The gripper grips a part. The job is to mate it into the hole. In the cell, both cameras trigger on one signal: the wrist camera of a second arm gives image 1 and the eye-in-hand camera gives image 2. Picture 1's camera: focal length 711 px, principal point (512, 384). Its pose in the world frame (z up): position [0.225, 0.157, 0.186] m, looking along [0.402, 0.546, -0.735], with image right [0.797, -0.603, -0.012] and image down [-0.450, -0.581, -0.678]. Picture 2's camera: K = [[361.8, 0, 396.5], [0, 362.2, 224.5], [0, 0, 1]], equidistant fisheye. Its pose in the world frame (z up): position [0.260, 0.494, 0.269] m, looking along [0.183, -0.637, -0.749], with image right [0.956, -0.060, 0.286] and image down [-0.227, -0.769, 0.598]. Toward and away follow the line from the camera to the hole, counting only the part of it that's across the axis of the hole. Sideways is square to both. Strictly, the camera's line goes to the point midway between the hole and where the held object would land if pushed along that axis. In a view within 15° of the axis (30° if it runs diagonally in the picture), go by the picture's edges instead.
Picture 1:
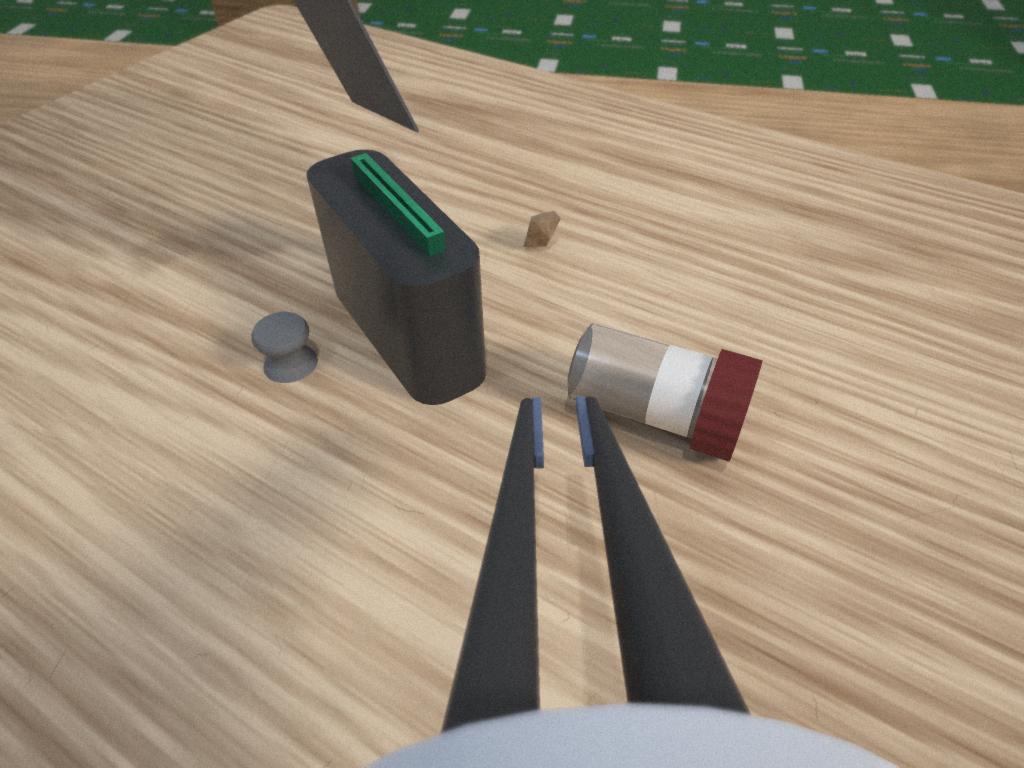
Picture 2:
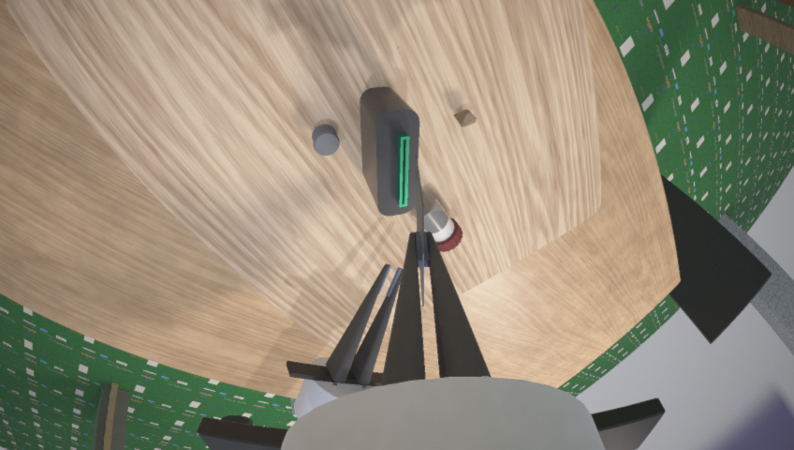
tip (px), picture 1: (383, 115)
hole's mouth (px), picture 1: (394, 192)
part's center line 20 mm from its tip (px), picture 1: (349, 55)
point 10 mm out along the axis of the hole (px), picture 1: (390, 166)
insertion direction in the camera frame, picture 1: [0.01, 0.68, 0.73]
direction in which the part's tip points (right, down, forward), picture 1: [0.38, 0.65, 0.66]
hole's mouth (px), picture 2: (404, 173)
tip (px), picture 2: (416, 193)
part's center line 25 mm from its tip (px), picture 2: (418, 208)
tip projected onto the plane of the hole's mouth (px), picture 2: (404, 173)
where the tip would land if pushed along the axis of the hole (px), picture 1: (394, 192)
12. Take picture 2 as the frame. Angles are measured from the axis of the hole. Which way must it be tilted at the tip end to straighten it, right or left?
left
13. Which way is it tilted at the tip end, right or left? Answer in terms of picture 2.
right
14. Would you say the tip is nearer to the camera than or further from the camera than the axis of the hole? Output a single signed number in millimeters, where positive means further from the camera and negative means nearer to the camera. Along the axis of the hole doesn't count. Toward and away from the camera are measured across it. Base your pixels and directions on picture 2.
0.2
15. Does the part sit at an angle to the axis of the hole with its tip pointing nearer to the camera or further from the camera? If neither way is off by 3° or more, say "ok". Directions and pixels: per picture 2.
further
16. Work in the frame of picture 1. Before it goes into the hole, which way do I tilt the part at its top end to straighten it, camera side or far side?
Camera side
